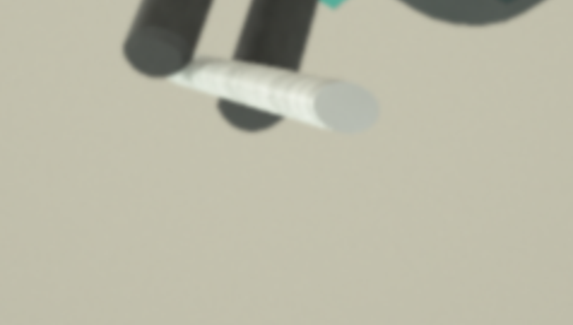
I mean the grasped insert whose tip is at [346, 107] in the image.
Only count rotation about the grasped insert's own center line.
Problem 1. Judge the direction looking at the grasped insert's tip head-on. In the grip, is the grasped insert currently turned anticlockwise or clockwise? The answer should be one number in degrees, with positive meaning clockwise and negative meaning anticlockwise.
-17.3
